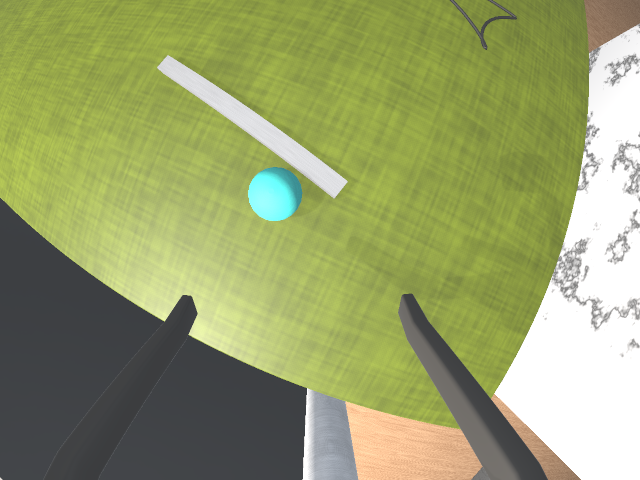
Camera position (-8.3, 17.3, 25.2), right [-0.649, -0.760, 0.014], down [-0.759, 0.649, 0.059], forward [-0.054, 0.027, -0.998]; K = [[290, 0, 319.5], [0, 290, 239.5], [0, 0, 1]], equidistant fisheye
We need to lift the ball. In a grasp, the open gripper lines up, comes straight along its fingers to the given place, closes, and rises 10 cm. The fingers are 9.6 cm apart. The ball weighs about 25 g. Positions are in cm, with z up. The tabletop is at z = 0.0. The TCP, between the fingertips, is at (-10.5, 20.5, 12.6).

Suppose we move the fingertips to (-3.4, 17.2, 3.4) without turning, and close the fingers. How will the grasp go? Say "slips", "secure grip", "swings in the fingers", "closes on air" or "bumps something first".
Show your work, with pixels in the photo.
Open fingertips: (216, 176) and (339, 172)
Their height above the table: 3.4 cm
Way in: clear.
The fingers overlap it by 1.2 cm from their tips.
They meet a corner or a slope.
That's too steep for friction to hold.
Answer: slips

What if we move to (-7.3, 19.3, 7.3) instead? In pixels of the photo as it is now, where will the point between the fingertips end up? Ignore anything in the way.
(281, 231)

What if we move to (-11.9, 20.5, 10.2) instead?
(315, 313)

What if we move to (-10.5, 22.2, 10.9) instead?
(272, 318)

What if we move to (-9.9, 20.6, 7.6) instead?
(293, 278)

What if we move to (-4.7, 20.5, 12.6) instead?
(211, 210)

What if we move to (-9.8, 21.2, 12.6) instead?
(272, 304)

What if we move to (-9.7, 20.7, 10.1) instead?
(286, 284)

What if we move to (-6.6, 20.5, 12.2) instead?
(239, 240)
